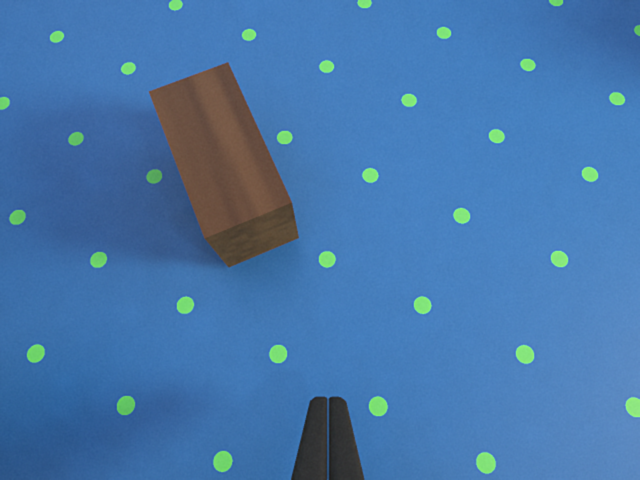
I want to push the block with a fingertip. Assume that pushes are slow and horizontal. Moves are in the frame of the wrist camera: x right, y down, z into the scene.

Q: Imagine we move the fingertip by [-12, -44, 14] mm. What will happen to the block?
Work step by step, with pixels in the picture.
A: The push goes from [328, 405] to [274, 201].
In the picture, it goes mostly up.
The center of mass is at [228, 169]. Projected to the push's height, it's at [225, 163].
The push's line passes right of the center of mass.
Pushing up, right of the center of mass, turns it counterclockwise.
Answer: It slides, and turns counterclockwise by about 5° (seen from above).

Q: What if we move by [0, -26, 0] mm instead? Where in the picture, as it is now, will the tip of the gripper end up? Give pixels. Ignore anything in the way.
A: [328, 283]
